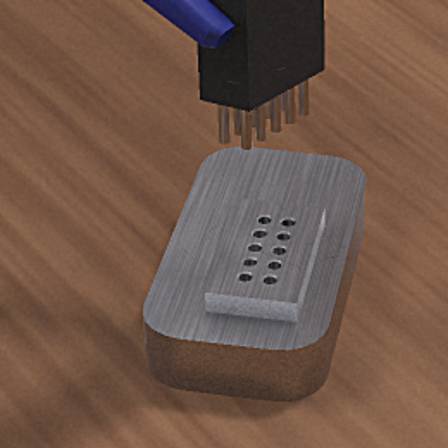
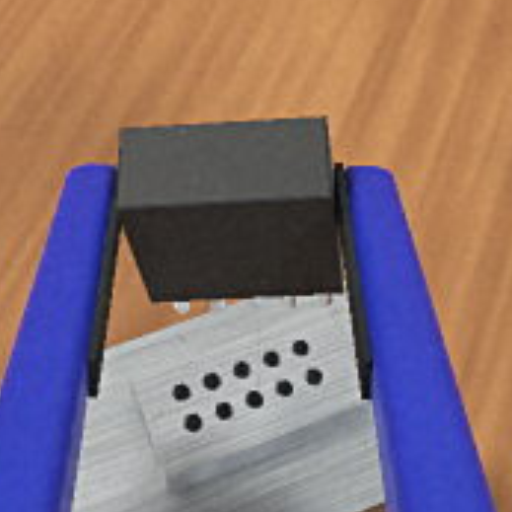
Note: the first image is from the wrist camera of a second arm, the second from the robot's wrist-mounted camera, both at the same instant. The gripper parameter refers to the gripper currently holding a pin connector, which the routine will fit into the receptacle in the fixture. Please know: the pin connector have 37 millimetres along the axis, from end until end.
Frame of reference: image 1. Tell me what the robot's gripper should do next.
Swing the pin connector's top 10.3° closer to the camera, pivoting on its tip. Turn it 22.1° counterclockwise, as seen from its top. Then guide it straight in.
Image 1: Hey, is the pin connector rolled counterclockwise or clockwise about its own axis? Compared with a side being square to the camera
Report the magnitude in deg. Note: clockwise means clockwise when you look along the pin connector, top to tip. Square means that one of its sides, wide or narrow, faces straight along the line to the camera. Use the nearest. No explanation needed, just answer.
Clockwise, 34.0°
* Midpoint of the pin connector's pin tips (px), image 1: [265, 128]
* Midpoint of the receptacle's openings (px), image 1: [267, 248]
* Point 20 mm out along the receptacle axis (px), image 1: [266, 166]
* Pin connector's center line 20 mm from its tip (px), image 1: [262, 27]
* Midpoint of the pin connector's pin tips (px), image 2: [253, 286]
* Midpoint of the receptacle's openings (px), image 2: [248, 383]
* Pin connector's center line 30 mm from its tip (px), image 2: [228, 186]
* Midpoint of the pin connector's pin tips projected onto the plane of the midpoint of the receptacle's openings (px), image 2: [247, 384]
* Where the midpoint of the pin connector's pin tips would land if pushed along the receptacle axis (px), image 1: [266, 247]
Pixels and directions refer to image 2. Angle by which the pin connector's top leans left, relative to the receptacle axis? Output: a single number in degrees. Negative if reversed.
7.7
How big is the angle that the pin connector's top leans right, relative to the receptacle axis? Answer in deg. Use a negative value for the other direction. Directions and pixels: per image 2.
-7.7
